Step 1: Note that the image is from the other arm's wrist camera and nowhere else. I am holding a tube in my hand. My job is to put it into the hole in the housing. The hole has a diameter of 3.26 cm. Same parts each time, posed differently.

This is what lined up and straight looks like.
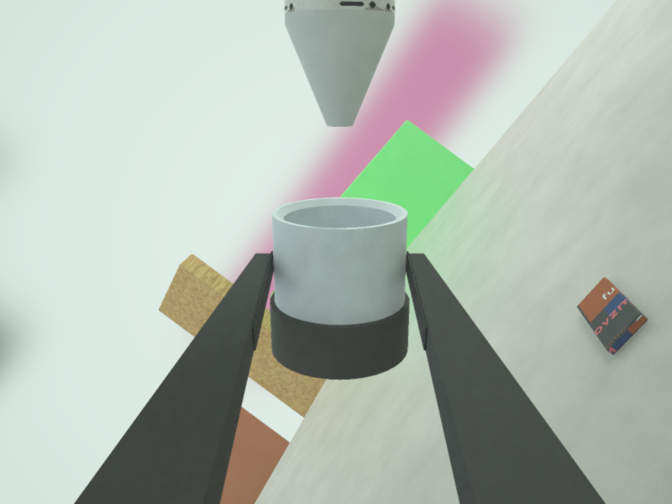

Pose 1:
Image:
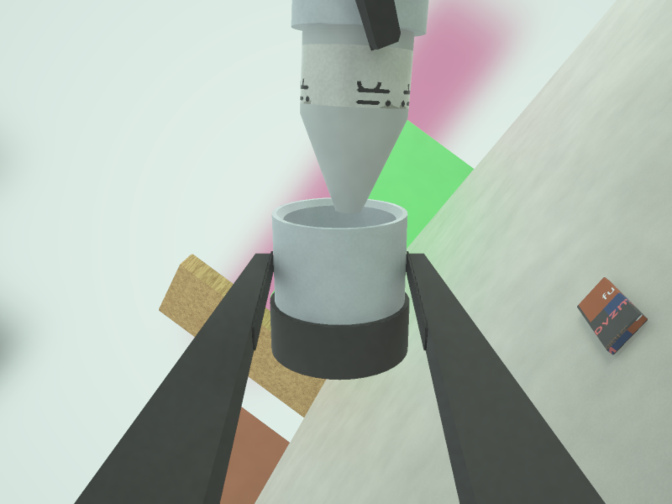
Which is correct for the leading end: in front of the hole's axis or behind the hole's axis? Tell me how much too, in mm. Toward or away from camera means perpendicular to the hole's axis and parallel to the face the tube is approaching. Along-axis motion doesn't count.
5.5 mm in front

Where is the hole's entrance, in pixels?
(339, 211)

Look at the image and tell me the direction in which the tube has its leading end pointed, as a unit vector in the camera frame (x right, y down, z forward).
[-0.05, 0.96, 0.26]
